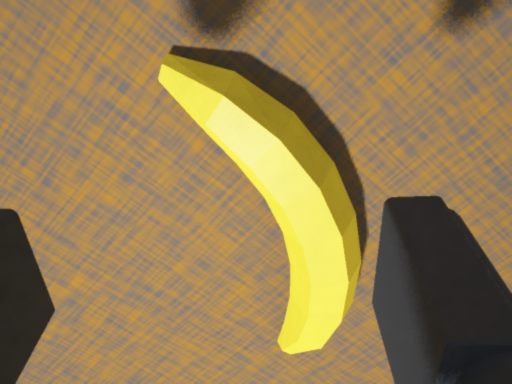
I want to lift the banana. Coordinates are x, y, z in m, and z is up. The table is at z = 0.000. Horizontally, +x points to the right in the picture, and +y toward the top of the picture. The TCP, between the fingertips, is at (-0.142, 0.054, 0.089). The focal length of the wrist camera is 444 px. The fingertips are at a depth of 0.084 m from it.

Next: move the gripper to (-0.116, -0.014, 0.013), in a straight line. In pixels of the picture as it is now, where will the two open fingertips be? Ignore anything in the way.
(220, 271) and (376, 267)

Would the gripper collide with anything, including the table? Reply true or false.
false
